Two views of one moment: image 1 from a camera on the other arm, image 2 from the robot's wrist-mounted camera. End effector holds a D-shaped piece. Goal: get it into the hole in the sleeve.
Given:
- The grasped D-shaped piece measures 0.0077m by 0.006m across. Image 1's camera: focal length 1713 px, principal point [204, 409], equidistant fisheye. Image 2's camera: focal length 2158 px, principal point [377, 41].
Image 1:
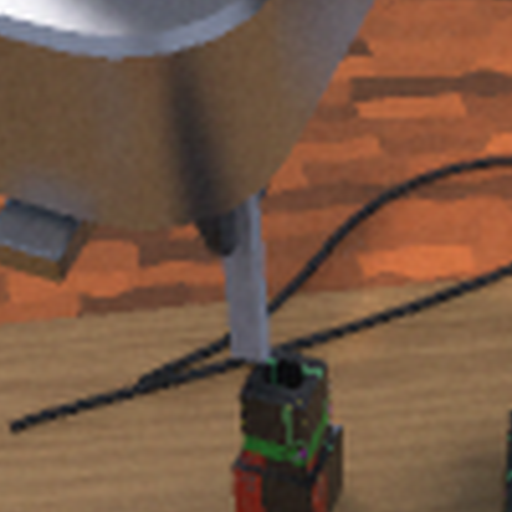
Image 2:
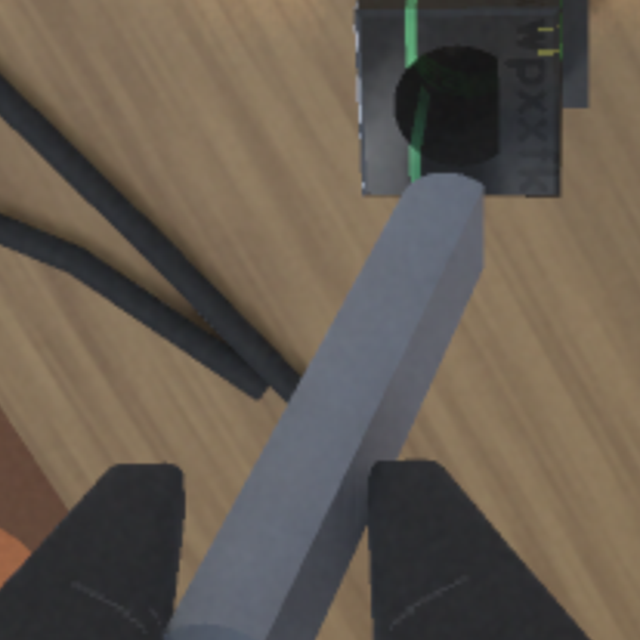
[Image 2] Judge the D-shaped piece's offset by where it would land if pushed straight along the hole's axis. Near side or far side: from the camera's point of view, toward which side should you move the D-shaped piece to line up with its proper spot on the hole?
Near side
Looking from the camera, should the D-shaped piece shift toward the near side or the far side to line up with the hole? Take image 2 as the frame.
Near side
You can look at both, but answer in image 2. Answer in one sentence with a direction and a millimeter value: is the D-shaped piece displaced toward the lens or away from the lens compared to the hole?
It is displaced 7 mm away from the lens.
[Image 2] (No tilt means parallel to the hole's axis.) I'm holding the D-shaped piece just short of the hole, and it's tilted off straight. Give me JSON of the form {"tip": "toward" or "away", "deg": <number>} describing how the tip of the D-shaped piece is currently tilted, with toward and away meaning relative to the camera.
{"tip": "toward", "deg": 7}
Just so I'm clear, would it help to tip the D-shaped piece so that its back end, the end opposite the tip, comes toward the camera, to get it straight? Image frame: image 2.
Yes
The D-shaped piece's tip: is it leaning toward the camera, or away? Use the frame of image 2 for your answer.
toward
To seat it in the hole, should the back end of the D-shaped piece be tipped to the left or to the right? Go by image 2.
right
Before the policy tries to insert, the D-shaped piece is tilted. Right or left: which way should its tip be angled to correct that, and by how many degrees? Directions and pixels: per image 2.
Left, 10 degrees
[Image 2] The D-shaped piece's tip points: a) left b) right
b
